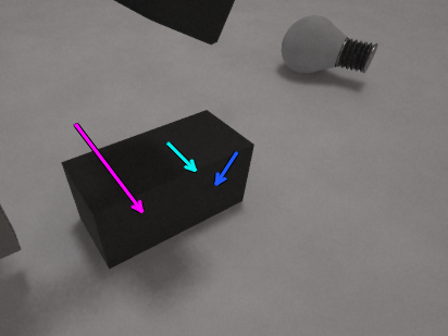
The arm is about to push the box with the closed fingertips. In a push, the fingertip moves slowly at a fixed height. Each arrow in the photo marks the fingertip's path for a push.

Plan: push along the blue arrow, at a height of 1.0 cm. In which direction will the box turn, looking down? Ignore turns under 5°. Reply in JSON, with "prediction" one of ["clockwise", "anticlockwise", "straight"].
{"prediction": "clockwise"}

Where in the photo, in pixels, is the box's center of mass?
[161, 183]

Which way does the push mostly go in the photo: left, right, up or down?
down

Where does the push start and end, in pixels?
From [236, 153] to [216, 183]
